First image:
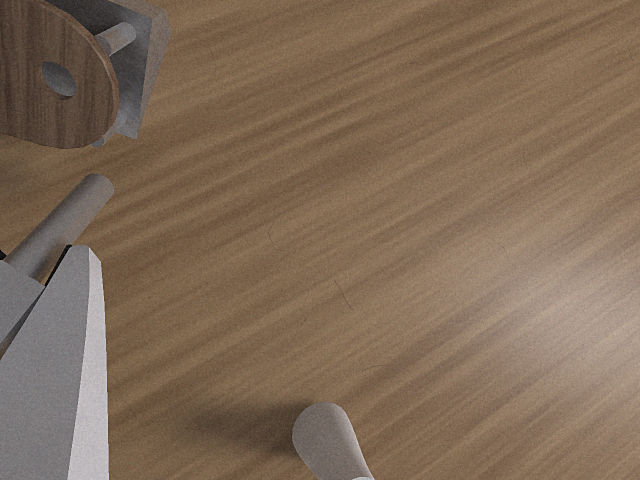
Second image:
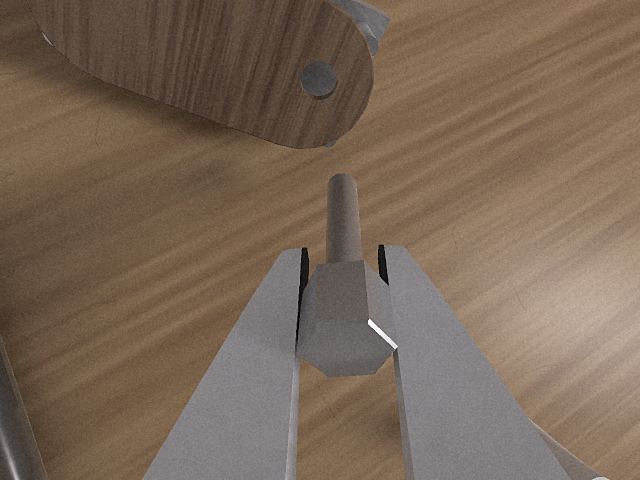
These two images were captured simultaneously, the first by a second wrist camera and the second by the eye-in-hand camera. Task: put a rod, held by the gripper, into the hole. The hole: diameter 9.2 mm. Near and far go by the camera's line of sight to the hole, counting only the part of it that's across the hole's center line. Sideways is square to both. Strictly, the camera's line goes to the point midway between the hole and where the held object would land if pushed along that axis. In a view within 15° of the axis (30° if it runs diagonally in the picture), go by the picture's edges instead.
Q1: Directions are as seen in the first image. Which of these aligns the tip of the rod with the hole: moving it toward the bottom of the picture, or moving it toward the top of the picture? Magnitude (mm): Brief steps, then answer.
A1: Tip at (99, 186), hole at (55, 81)
Gap along the axis ≈ 8.9 mm
Pushed straight in, it lands at (112, 170)
Its miss has a component of 103.9 px toward the bottom of the picture
Scale that way ≈ 4.44 px/mm
Offset = 103.9 / 4.44 = 23.4 mm
Final answer: 23.4 mm up

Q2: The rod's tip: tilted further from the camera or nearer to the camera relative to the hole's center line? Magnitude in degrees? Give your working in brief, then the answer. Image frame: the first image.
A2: If it were straight, the rod would be seen about 40° from end-on
It's seen about 42° from end-on
Its rear end leans 42 - 40 = 2° further from the camera, so its tip points nearer to the camera
Final answer: 2 deg nearer
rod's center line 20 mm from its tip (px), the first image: (58, 231)
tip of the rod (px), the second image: (341, 186)
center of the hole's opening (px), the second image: (318, 81)
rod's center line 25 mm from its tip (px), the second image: (343, 244)
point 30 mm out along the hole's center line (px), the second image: (321, 129)
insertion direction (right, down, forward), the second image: [-0.03, -0.62, 0.79]
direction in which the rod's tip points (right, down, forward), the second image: [0.02, -0.62, 0.78]
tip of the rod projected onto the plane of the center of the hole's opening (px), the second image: (339, 170)

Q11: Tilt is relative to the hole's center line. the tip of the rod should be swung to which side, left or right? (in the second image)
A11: left

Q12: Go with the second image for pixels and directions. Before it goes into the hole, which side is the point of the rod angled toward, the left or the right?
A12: It's angled toward the right.
